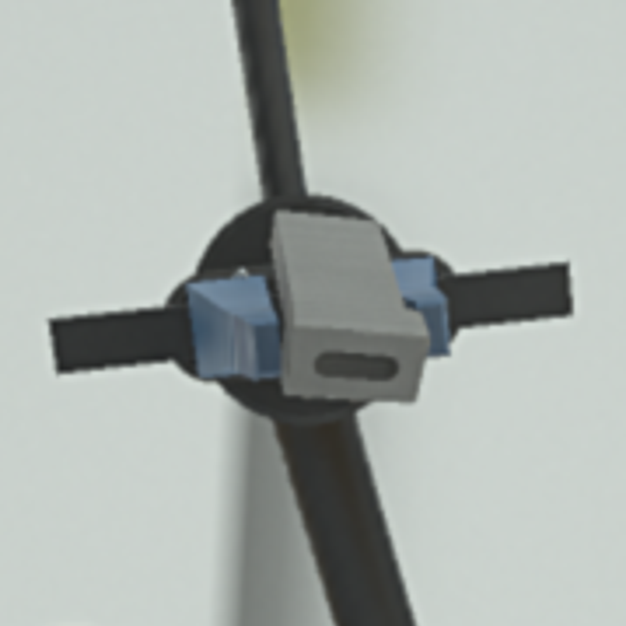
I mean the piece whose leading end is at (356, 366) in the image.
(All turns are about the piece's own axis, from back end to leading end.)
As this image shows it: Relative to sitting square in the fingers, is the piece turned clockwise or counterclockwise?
clockwise

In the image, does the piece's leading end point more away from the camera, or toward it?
toward
